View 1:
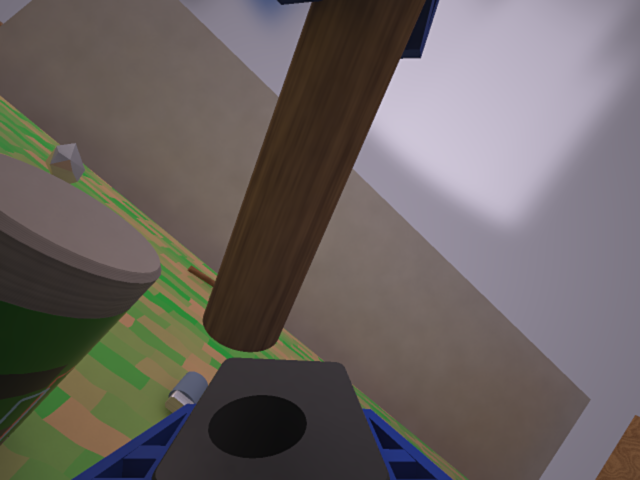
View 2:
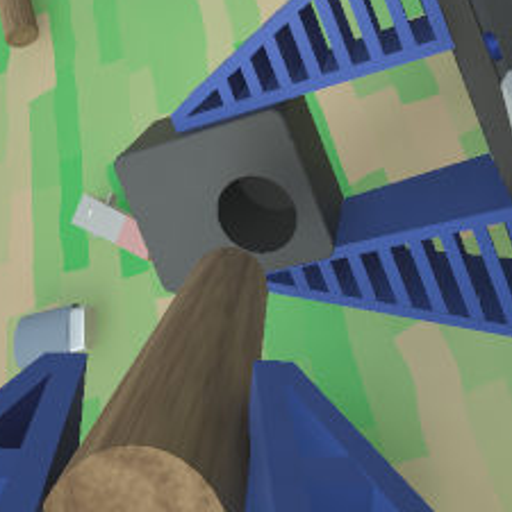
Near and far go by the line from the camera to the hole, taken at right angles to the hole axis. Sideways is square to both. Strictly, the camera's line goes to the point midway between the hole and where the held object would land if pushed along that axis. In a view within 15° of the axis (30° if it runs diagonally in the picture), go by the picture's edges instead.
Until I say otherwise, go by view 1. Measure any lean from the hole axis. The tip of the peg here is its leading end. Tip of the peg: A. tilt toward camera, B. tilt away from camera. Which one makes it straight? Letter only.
A
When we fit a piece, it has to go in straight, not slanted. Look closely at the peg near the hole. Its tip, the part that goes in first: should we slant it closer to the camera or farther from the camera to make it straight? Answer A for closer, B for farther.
A
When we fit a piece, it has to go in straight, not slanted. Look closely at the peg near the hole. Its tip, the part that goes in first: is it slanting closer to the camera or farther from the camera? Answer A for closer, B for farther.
B
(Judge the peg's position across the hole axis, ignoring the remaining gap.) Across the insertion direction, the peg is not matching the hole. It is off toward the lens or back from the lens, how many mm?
Back from the lens, 4 mm.
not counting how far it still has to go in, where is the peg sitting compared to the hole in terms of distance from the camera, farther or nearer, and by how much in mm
farther, 4 mm
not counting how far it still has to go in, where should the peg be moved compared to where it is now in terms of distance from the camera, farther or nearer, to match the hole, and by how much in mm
nearer, 4 mm
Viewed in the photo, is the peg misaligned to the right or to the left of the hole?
Left
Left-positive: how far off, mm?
4 mm
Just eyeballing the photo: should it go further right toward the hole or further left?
It should go further right.
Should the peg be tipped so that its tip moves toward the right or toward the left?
Its tip should move toward the right.
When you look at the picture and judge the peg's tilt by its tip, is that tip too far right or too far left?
The tip is too far left.
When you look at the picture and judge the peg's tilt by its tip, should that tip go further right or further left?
The tip should go further right.
